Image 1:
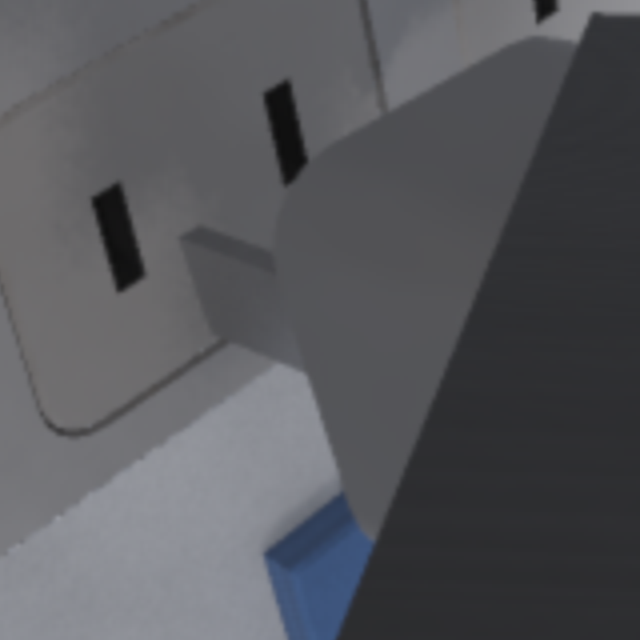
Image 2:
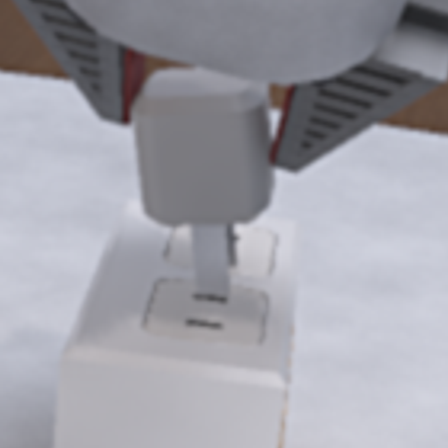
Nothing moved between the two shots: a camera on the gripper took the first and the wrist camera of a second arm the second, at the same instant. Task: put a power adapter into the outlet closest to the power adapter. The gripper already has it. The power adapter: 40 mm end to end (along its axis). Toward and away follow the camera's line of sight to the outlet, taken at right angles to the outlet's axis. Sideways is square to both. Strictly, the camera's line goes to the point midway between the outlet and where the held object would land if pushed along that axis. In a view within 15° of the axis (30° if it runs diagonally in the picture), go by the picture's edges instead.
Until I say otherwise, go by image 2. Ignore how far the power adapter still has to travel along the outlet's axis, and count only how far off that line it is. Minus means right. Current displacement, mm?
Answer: -1 mm
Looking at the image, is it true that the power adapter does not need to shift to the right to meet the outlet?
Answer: Yes
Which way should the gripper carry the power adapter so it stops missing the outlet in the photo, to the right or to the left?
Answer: It should carry it to the left.
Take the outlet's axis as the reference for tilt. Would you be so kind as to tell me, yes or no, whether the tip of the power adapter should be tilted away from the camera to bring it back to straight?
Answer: No
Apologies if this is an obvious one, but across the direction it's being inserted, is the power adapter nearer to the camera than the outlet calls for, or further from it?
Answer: further
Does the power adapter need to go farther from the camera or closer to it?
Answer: Closer to the camera, by 1 mm.
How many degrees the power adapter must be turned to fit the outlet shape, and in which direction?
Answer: 2° counterclockwise
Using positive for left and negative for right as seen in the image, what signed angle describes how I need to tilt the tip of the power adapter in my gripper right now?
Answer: 11°
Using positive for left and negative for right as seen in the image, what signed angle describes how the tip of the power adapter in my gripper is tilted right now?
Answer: -11°
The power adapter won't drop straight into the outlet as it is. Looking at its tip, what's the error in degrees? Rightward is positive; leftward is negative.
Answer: +11°
